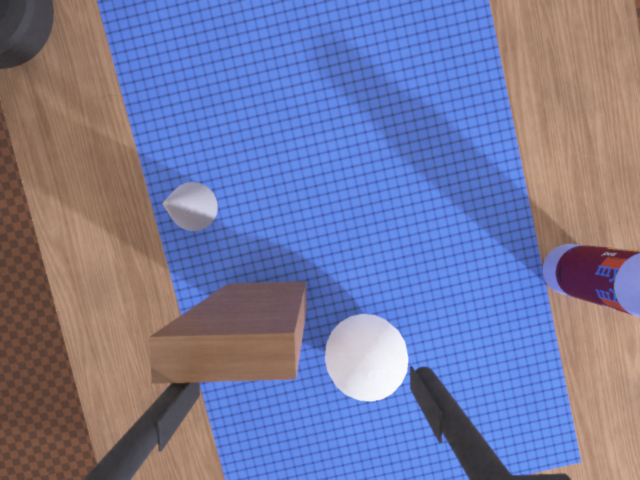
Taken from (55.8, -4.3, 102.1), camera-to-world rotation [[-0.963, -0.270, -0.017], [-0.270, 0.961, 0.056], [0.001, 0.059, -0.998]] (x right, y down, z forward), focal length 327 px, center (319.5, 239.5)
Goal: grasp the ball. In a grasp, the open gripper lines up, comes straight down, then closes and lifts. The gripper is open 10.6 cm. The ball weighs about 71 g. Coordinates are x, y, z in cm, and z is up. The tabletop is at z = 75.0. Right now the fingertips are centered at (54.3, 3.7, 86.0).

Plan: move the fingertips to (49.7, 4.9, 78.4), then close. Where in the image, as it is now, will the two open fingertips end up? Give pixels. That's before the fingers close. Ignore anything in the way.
(294, 364) and (437, 360)

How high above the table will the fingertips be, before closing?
3.4 cm

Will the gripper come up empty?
No.
